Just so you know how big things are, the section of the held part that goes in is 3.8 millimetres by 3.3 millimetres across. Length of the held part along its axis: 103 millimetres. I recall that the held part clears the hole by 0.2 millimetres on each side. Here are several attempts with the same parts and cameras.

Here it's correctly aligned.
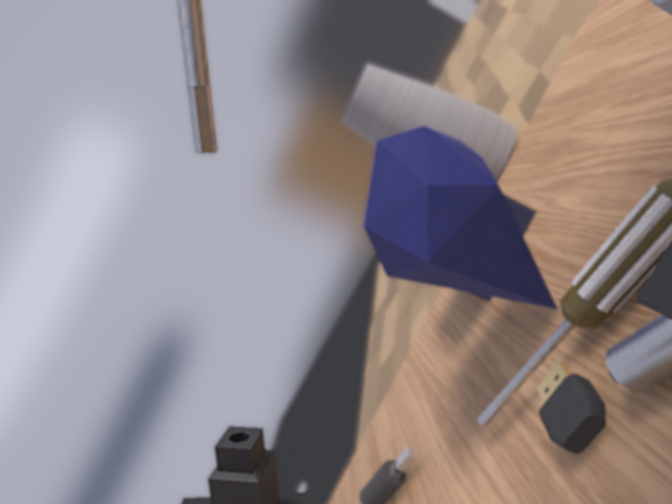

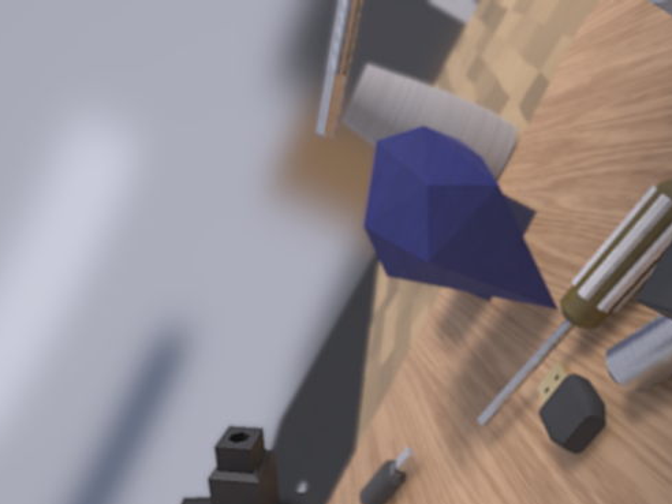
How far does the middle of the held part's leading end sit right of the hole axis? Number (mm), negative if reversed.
20.1
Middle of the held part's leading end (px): x=325, y=135
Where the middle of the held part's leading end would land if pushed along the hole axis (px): x=337, y=414
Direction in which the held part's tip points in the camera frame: [-0.21, 0.91, 0.37]

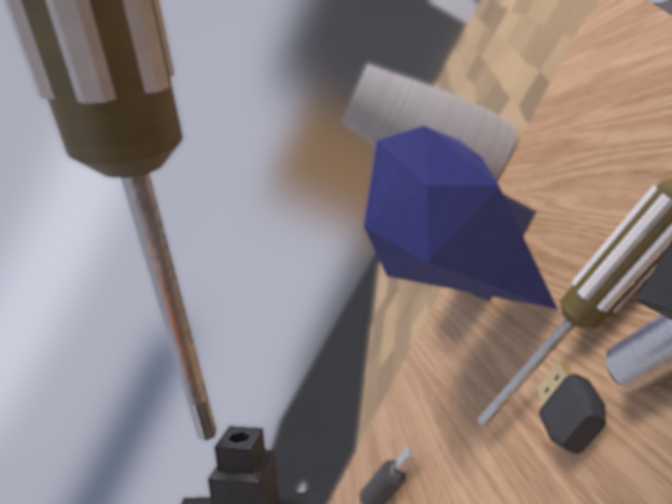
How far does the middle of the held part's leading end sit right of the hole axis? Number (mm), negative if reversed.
-5.8
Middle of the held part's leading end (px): x=207, y=434
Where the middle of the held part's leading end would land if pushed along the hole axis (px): x=209, y=446
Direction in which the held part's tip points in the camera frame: [0.03, 0.79, 0.61]

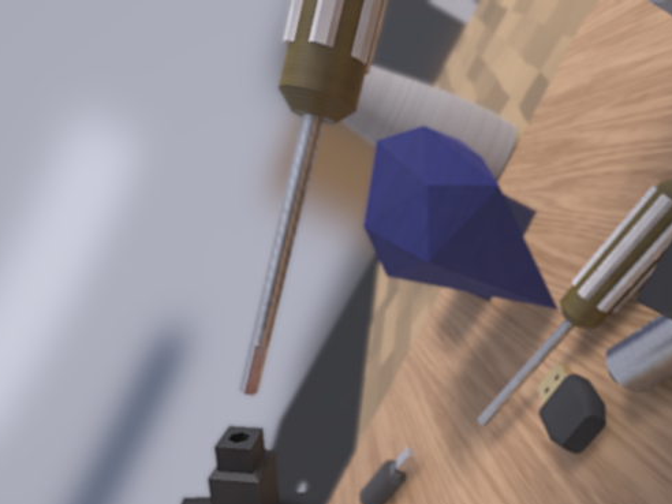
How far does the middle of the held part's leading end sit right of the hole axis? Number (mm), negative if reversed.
2.6
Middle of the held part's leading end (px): x=248, y=392
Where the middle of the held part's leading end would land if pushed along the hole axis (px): x=252, y=431
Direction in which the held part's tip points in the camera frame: [-0.25, 0.95, 0.18]

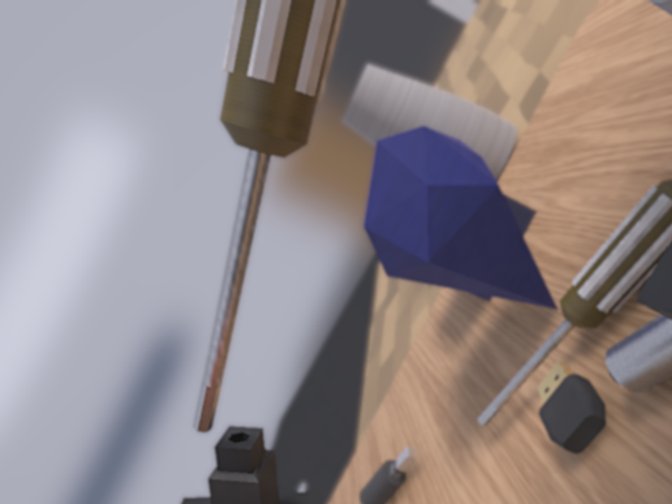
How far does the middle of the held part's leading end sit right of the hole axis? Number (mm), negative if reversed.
-6.7
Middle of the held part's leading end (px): x=202, y=428
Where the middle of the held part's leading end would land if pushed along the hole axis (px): x=204, y=443
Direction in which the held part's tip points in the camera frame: [-0.26, 0.91, 0.31]

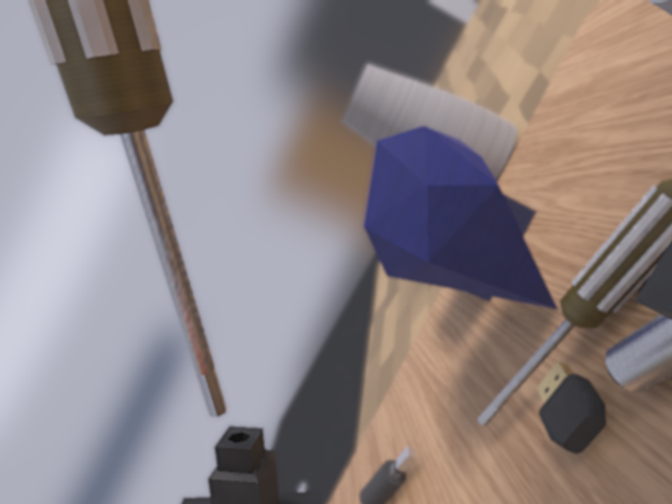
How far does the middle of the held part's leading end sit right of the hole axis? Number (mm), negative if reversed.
-3.4
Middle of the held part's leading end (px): x=218, y=412
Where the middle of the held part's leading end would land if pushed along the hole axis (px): x=221, y=436
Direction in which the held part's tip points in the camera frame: [0.14, 0.88, 0.45]

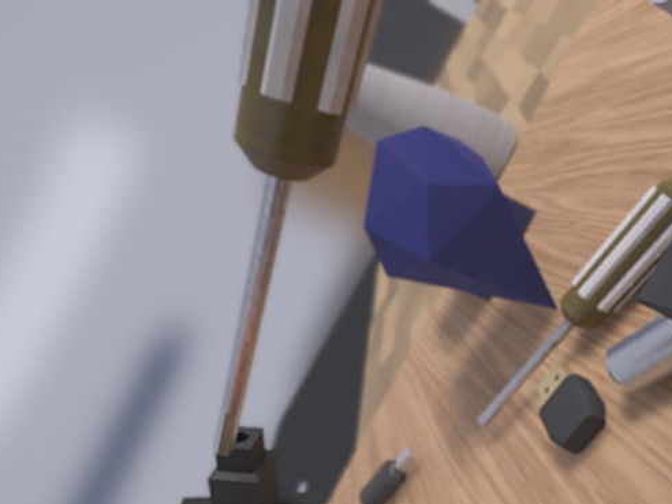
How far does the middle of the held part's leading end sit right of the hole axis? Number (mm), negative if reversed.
-3.3
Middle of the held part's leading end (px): x=222, y=450
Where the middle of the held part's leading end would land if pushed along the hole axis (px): x=223, y=456
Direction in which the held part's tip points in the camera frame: [-0.26, 0.85, 0.46]

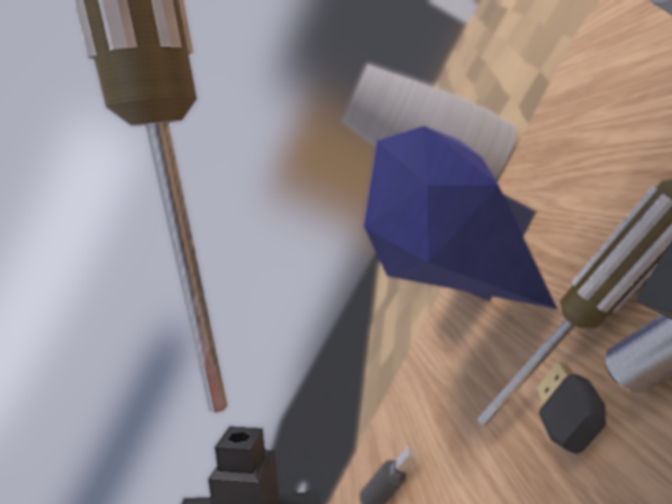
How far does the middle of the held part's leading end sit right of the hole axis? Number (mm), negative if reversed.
-3.3
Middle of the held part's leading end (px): x=218, y=409
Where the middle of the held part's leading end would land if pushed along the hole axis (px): x=222, y=435
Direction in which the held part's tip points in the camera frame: [0.11, 0.94, 0.33]
